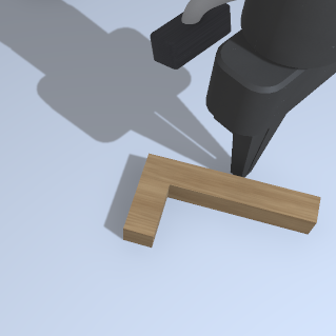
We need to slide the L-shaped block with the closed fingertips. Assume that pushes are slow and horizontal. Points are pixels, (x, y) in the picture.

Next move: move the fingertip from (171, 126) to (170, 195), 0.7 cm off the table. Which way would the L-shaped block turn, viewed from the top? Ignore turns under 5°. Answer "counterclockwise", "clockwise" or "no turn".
counterclockwise
